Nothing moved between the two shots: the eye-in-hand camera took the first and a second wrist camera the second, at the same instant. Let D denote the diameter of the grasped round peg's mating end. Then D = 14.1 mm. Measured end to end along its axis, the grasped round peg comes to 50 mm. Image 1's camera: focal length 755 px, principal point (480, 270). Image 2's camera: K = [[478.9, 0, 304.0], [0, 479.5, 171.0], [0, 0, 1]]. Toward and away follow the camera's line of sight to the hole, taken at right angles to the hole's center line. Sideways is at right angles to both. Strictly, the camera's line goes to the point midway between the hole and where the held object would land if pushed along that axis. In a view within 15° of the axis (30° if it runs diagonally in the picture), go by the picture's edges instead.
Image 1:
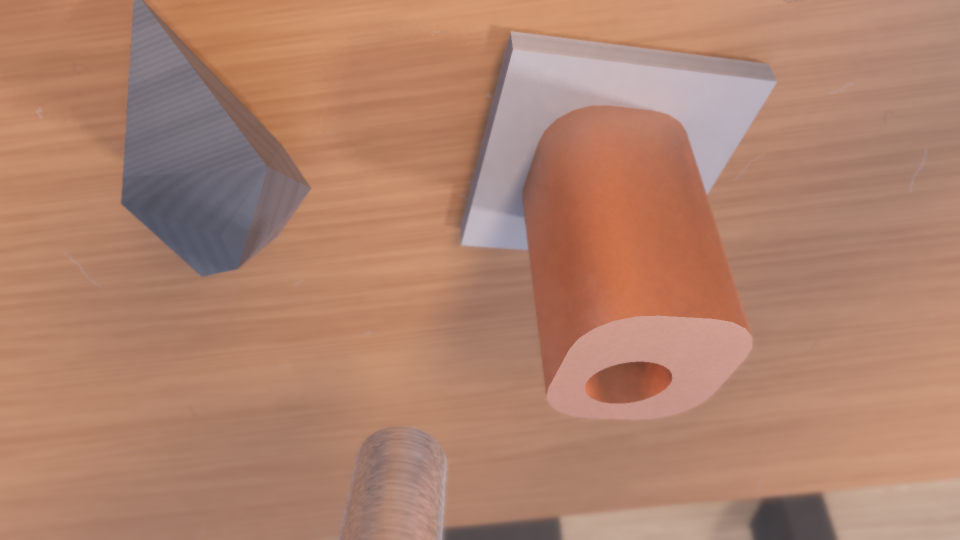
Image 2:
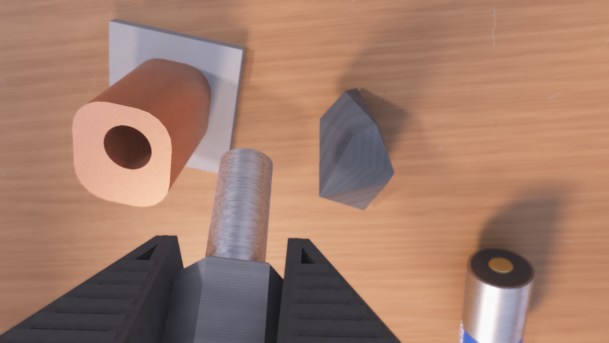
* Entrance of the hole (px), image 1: (628, 383)
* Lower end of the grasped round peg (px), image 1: (401, 462)
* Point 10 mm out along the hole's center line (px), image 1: (639, 440)
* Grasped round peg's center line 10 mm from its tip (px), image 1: (395, 508)
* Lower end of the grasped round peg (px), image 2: (246, 164)
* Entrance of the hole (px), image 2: (127, 147)
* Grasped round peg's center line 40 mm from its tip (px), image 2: (229, 313)
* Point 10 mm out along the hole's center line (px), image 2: (112, 163)
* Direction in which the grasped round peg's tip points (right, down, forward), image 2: [0.03, -0.83, 0.56]
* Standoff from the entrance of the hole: 11 mm
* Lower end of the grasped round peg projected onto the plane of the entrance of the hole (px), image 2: (253, 146)
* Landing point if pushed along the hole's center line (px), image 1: (402, 401)
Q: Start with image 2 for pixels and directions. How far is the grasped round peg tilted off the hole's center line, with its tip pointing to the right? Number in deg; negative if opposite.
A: -18
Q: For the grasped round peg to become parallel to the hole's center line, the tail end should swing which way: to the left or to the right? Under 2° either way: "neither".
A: Left
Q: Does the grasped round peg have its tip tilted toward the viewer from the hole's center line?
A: Yes
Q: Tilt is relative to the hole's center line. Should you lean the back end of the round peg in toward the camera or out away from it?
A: toward
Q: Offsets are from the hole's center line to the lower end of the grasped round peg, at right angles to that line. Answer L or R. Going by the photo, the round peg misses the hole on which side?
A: R
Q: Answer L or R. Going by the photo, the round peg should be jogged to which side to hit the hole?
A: L
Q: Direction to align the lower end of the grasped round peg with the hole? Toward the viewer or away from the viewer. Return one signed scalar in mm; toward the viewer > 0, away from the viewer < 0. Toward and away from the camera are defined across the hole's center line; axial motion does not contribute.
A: -24
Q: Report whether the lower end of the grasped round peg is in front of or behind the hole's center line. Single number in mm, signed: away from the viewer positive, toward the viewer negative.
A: -24
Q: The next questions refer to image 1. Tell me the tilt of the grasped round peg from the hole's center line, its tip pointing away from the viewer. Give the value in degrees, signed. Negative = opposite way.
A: 27
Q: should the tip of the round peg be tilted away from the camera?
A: no
